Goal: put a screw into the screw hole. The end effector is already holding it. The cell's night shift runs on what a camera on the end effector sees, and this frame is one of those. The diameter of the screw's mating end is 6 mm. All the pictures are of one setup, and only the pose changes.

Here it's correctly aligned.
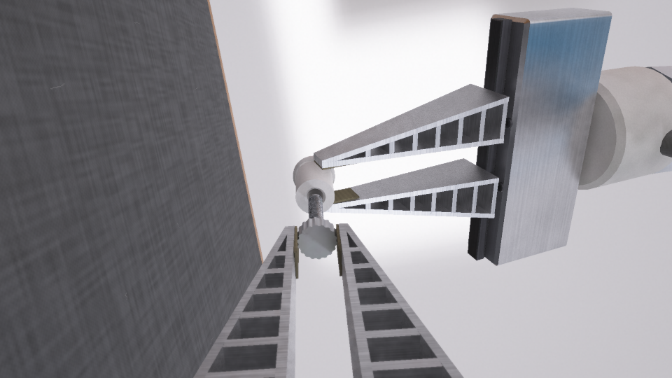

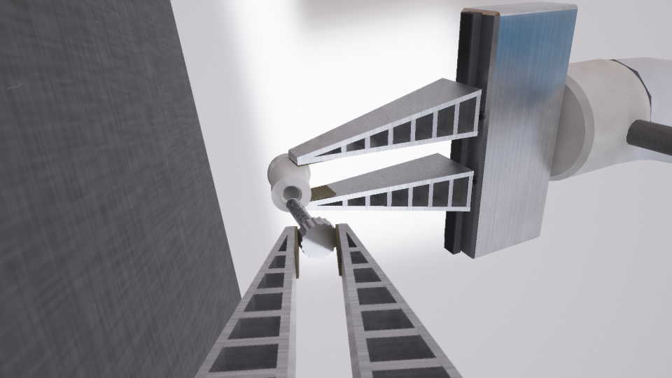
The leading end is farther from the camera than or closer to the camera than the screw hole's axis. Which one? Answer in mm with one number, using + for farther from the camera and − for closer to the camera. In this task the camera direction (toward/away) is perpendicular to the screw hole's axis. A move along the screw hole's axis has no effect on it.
4
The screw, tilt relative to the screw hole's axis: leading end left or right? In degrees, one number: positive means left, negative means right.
14
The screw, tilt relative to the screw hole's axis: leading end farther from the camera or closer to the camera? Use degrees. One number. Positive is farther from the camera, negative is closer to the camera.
0
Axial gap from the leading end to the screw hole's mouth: 1 mm

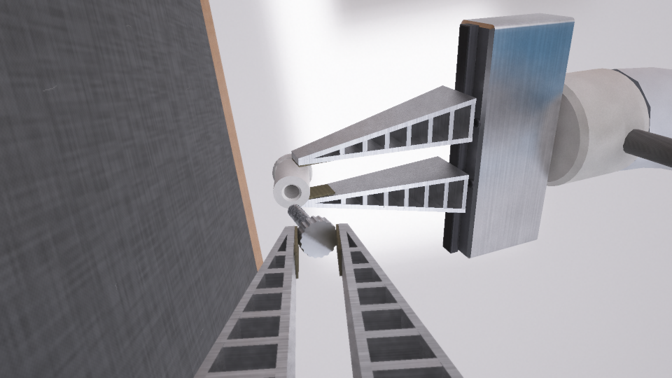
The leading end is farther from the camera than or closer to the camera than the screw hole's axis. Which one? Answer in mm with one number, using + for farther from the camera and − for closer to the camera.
0
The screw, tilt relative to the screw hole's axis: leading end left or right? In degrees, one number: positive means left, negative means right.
16
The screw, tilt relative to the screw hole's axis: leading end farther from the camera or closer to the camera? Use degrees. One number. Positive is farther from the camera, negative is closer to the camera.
10
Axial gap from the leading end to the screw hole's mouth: 18 mm

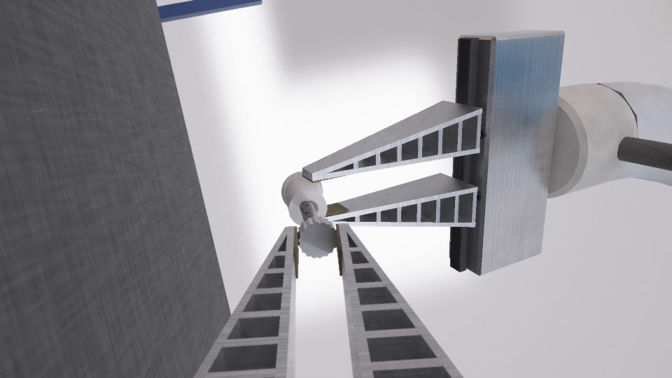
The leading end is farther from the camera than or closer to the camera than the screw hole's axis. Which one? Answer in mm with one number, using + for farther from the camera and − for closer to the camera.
-2
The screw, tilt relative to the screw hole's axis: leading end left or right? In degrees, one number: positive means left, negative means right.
1
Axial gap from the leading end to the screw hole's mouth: 2 mm

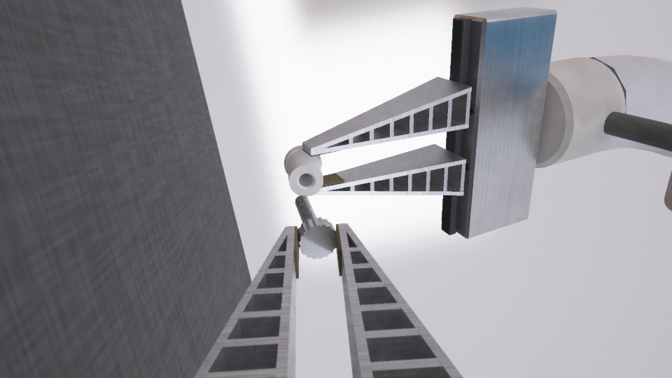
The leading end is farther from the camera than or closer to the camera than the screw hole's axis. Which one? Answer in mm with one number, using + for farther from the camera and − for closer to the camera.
-5
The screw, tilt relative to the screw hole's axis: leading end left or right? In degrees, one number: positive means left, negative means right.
7
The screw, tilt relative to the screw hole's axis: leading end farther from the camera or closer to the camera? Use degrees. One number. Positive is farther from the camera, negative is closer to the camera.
-1
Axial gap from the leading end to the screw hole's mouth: 30 mm

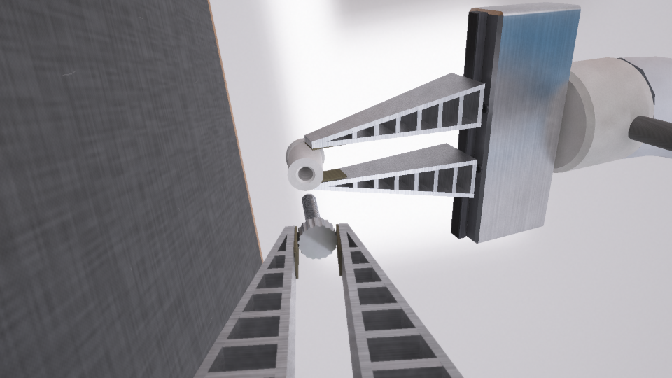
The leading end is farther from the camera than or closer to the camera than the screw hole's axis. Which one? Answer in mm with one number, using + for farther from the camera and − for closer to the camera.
1
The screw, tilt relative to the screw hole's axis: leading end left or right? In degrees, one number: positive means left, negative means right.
5
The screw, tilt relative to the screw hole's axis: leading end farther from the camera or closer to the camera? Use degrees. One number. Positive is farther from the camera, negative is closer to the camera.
-1
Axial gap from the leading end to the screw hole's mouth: 24 mm

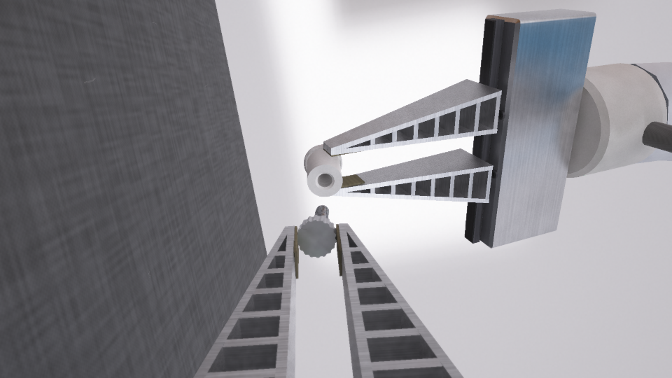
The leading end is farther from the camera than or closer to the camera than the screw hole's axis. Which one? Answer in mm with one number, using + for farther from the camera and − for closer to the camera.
2
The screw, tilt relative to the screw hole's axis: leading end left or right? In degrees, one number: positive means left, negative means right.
-5
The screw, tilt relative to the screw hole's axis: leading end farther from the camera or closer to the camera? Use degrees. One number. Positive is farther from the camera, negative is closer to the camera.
11
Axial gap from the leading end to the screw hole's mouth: 25 mm

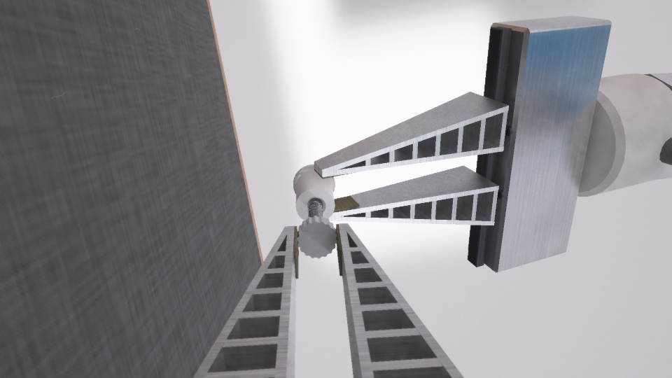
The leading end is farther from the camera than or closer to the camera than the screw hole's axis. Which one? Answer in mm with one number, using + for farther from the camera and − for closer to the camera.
0
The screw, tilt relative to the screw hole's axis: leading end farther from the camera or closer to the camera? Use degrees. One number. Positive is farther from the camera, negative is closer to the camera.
7
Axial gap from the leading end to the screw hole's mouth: 2 mm
